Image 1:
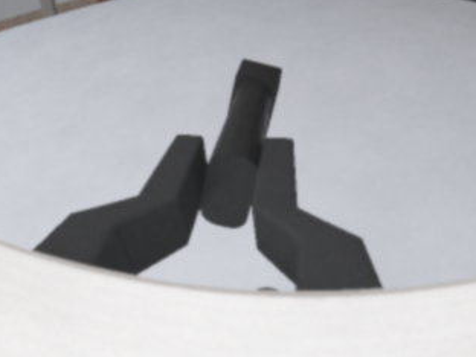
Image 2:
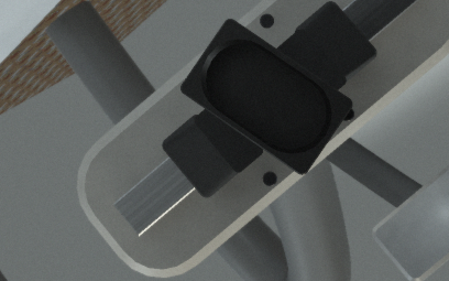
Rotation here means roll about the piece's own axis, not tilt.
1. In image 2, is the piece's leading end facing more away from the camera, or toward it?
toward
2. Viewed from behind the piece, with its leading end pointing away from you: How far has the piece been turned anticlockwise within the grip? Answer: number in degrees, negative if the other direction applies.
-15
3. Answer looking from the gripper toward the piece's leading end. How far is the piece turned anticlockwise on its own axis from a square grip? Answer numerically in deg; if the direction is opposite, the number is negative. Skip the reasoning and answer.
-15
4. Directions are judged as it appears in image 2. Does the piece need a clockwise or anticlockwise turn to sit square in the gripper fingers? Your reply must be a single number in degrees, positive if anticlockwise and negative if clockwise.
-15
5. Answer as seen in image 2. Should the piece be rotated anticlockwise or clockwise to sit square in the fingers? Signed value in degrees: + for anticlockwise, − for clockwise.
-15
